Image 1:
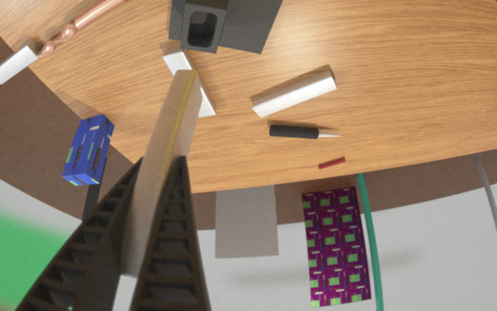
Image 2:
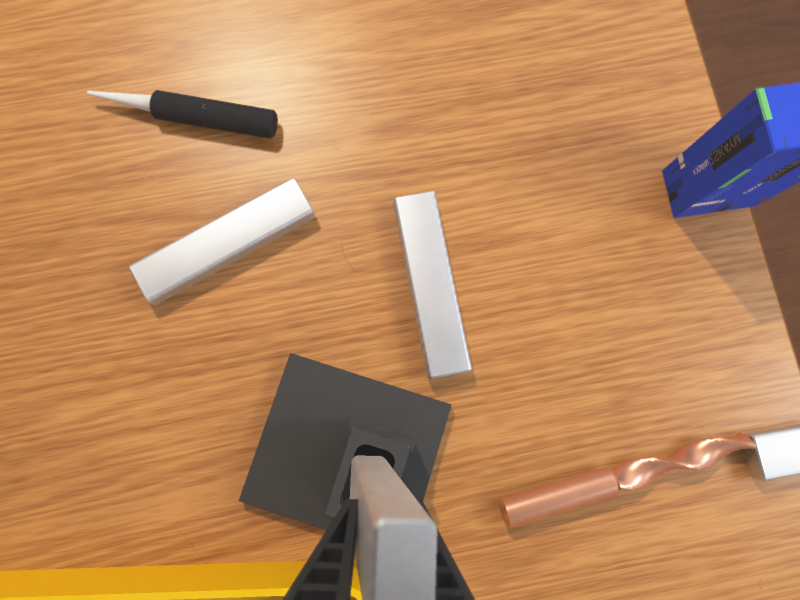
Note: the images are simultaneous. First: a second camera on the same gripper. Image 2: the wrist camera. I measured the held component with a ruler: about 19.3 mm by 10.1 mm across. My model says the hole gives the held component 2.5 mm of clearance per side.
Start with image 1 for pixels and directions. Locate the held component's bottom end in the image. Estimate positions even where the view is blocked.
(190, 84)

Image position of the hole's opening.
(201, 30)

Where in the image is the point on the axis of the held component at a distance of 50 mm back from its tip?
(160, 185)

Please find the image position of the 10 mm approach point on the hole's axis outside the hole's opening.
(199, 39)

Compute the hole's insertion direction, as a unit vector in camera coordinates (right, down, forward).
[-0.02, -0.87, 0.49]

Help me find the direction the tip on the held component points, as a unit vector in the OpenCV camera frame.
[0.08, -0.84, 0.53]

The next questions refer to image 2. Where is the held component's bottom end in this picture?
(367, 489)

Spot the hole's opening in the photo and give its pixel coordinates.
(367, 481)

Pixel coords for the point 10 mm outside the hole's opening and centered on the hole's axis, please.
(366, 484)

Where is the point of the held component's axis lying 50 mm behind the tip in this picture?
(383, 532)

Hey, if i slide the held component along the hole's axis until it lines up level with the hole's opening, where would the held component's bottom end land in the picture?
(371, 474)

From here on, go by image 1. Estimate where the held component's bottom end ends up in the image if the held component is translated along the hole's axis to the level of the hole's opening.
(199, 33)

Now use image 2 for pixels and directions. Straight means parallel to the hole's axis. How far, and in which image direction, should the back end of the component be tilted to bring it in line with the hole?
6° to the left

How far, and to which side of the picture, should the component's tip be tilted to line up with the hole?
6° to the right

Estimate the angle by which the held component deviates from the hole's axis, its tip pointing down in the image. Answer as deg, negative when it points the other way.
-3

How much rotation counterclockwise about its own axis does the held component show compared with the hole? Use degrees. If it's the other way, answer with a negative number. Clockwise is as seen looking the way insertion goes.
15

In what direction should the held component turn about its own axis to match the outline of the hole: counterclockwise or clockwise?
Clockwise

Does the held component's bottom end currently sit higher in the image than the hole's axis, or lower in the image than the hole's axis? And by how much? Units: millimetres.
Higher, 2 mm

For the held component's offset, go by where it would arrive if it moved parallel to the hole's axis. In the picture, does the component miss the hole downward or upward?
It misses upward in the picture.

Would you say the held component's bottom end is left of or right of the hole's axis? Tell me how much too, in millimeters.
Right, 1 mm

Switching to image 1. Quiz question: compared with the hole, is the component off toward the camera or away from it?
Away from it

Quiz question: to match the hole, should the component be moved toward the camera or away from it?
Toward it
